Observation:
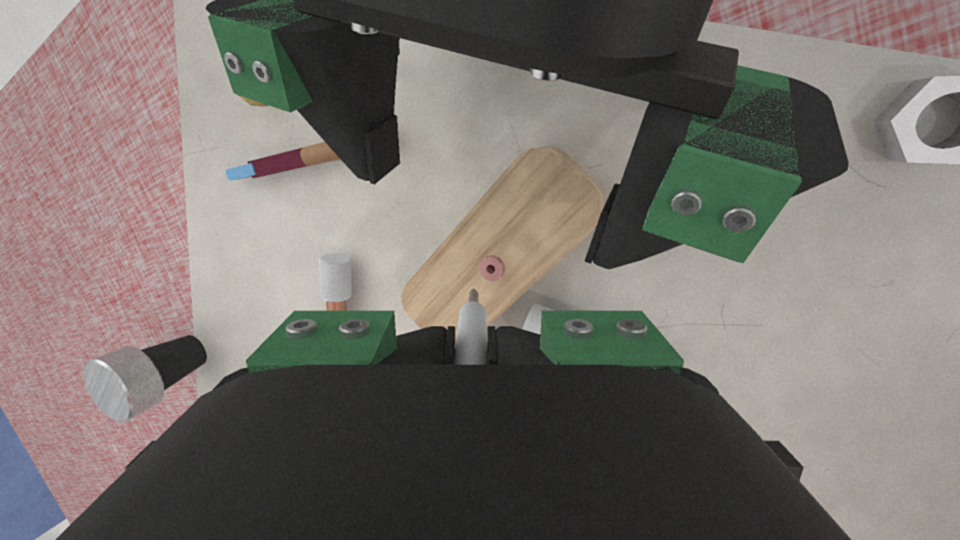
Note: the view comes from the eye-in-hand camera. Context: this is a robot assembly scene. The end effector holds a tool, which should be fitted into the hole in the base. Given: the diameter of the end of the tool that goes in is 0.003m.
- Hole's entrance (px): (490, 269)
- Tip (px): (473, 288)
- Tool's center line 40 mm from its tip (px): (471, 349)
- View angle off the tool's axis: 22°
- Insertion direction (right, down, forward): [0.37, -0.29, 0.88]
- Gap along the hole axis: 9.9 mm
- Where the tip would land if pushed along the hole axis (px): (484, 279)
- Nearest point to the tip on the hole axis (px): (480, 278)

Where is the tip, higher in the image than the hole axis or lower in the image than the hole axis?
Lower

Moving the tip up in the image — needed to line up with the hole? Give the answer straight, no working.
Yes

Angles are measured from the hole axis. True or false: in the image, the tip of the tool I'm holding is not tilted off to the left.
False

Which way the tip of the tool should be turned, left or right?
It should be turned to the right.

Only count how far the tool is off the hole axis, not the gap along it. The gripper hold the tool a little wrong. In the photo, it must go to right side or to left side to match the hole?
Right side

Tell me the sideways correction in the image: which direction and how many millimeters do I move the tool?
Right, 2.2 mm

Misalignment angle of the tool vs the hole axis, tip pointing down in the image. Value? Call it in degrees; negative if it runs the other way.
-1
